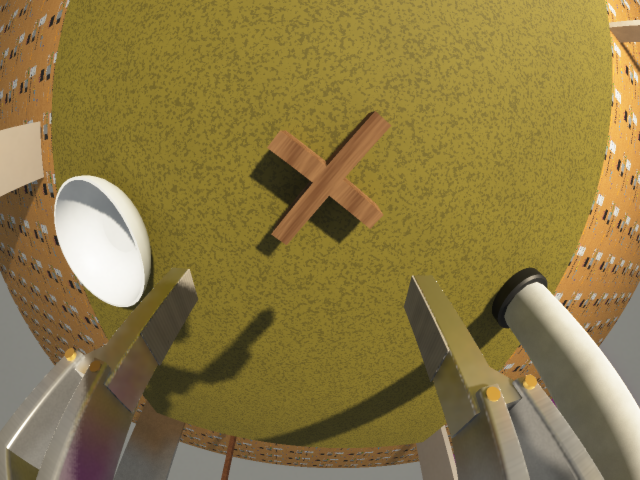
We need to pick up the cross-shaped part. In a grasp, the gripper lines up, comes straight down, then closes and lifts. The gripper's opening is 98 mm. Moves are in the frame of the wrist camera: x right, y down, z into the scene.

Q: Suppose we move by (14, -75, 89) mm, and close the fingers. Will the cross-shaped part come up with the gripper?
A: Yes.

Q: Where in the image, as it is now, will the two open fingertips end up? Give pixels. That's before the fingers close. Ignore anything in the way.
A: (264, 173) and (385, 176)
